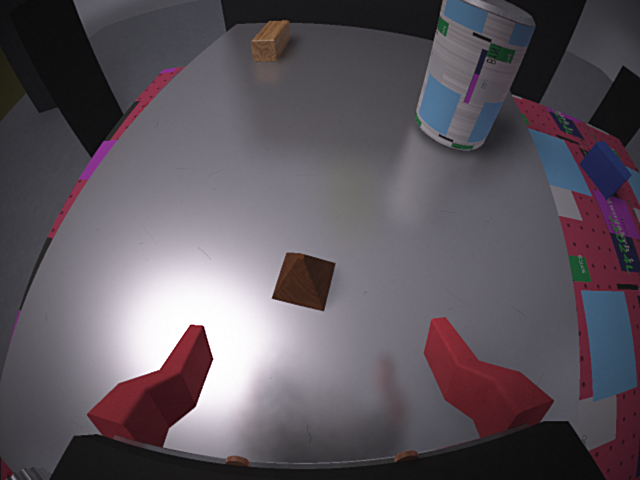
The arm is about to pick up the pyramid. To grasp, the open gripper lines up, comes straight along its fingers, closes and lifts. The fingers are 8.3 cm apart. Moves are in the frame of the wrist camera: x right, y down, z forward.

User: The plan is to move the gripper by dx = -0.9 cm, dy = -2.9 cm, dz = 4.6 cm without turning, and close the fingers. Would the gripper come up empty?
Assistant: No.
